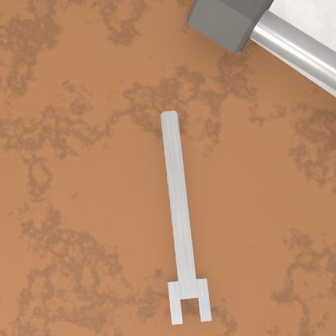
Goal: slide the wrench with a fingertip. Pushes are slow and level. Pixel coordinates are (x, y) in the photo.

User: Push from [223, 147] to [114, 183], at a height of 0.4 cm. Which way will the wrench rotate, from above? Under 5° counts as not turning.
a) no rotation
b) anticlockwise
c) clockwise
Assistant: b
